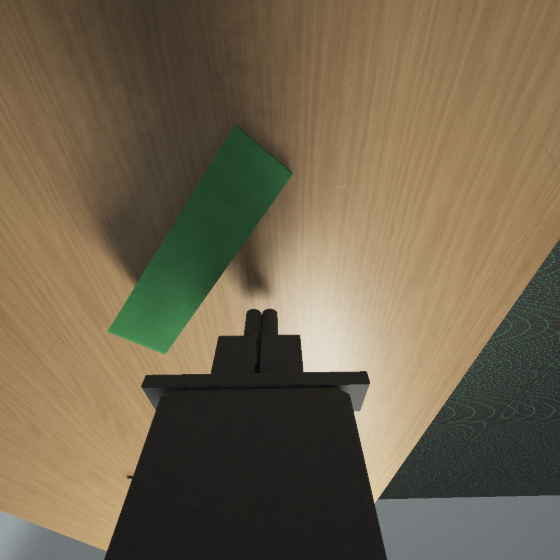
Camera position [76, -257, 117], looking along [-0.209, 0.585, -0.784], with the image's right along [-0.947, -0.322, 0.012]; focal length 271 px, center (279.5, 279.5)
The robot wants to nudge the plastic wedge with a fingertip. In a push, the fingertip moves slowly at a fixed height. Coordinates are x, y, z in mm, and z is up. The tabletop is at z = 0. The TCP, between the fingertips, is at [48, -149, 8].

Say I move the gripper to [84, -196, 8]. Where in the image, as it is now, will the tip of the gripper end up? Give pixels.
[214, 224]

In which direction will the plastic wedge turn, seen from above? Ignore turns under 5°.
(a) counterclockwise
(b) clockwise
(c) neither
a
